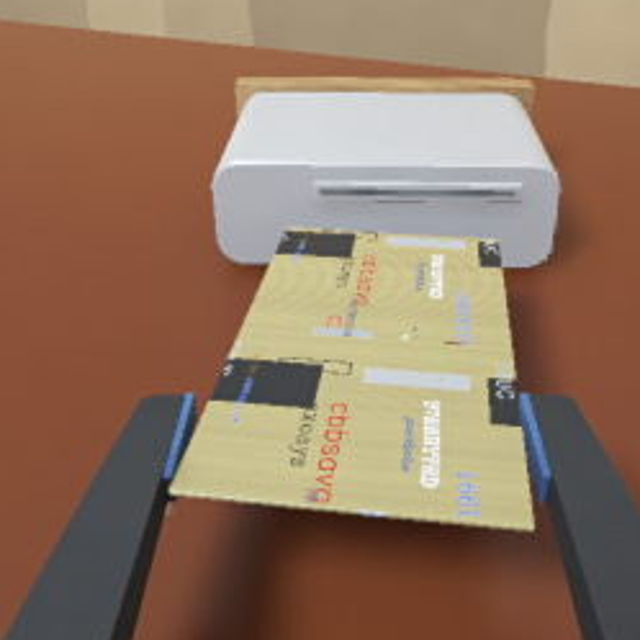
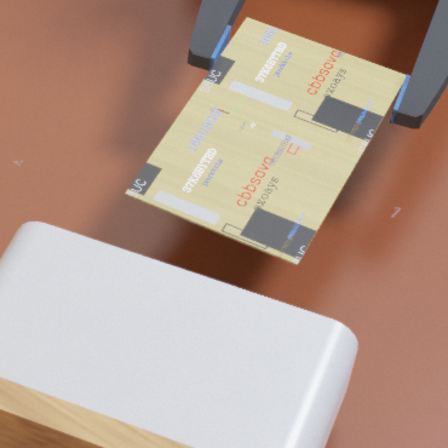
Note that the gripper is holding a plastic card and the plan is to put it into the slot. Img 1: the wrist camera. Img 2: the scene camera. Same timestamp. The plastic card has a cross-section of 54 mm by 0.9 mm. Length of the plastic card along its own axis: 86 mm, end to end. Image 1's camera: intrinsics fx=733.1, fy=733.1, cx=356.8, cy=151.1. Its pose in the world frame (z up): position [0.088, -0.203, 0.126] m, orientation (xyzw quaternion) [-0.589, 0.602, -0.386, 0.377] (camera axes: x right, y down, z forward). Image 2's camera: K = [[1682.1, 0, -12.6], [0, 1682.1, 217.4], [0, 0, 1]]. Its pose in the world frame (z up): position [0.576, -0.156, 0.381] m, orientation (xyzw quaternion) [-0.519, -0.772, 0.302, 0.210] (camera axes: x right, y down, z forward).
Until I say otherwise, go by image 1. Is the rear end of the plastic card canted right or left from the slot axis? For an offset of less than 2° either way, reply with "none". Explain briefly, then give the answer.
Leading end at [390, 234]
50 mm back along its center line: [371, 357]
If it were straight, that would be at [396, 369]
The difference has a component of 24.1 px left
At about 5.19 px/mm, that's 24.1 / 5.19 = 4.6 mm
Its rear end leans asin(4.6 / 50) = 5° that way, so its leading end points right
So: left
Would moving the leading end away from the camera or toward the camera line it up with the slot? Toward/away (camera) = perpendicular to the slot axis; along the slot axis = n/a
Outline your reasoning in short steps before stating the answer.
Image 1: leading end at [390, 234], slot at [417, 193]
Image 2: leading end at [209, 229], slot at [154, 275]
Let g be the gap along the axis, d the offset away from image 1's camera, and s the offset to the right in image 1
s ≈ -7.9 mm
In image 1 it looks 9.8 mm out along the axis: 0.47 g + 0.88 d + 0.04 s = 9.8
In image 2 it looks 18.9 mm out along the axis: 0.77 g - 0.63 d - 0.08 s = 18.9
Solving: g = 23.1 mm, d = -0.8 mm
So: away
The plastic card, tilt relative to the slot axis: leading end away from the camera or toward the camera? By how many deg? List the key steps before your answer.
If it were straight, the plastic card would be seen about 31° from end-on
It's seen about 28° from end-on
Its rear end leans 31 - 28 = 3° toward the camera, so its leading end points away from the camera
So: away, 3°
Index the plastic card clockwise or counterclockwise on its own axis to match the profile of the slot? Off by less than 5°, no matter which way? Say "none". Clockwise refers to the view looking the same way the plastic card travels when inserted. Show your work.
Across its leading end, its midline runs from [292, 228] to [492, 240]
Matched to the slot, that would run from [292, 228] to [492, 240]
So it's rolled about 0°
So: none
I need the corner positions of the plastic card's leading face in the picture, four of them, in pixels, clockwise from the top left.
[291, 227], [492, 239], [492, 242], [292, 230]
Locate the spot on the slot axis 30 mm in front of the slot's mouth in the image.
[423, 250]
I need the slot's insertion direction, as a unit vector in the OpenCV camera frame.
[0.02, -0.42, 0.91]
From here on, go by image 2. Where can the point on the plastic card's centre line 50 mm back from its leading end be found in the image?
[279, 118]
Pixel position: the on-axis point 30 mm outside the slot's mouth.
[191, 204]
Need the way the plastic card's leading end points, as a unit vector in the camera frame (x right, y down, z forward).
[-0.50, 0.66, -0.56]
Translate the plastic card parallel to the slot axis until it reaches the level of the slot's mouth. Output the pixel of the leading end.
[181, 284]
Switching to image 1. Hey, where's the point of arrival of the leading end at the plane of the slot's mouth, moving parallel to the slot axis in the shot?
[389, 192]
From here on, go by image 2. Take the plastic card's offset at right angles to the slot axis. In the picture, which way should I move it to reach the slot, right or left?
left
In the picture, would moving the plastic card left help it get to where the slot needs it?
Yes
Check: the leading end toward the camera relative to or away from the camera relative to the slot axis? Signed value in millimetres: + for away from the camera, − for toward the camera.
-1.8
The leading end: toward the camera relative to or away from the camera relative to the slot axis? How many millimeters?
toward, 1.8 mm
